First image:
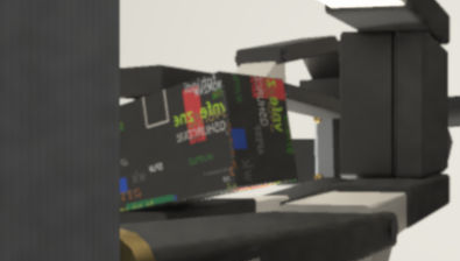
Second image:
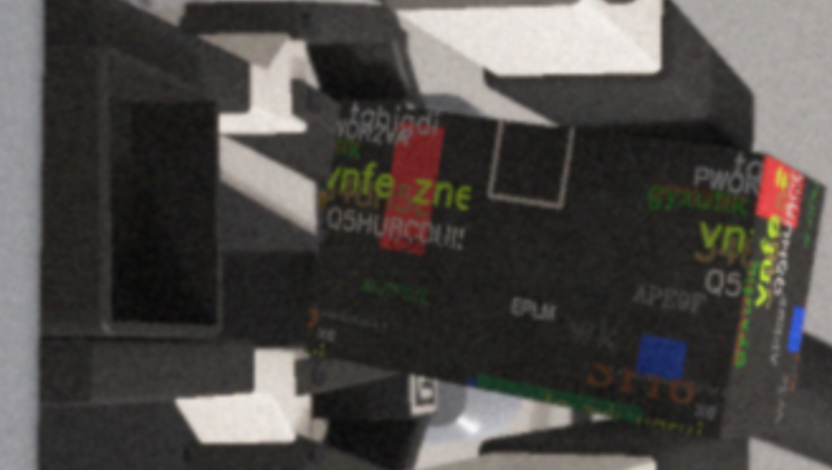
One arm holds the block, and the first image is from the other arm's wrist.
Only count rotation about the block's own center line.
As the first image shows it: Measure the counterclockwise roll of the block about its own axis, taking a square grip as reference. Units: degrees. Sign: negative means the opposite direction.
0.5

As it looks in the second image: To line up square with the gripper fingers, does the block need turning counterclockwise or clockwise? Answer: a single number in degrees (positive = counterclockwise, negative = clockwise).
0.5

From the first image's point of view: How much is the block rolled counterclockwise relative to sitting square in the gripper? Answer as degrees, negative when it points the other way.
0.5

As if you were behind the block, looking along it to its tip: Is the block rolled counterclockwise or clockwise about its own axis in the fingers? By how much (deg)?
clockwise, 0.5°
